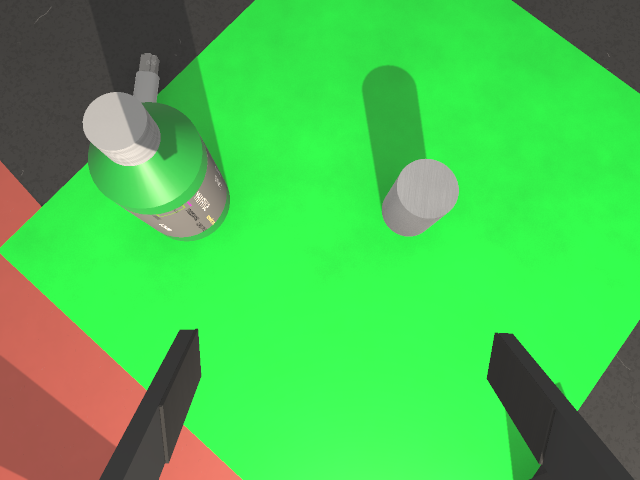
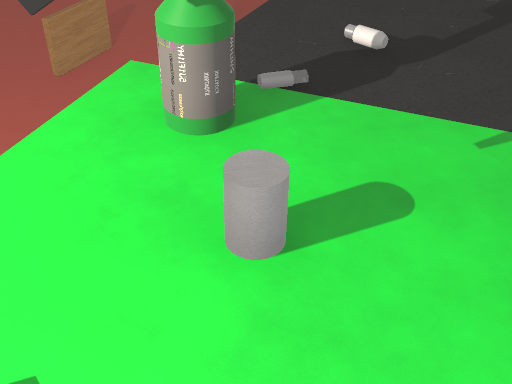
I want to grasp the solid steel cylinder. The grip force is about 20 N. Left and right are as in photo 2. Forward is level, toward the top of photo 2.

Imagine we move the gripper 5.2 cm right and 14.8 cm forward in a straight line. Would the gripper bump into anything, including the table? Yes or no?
No
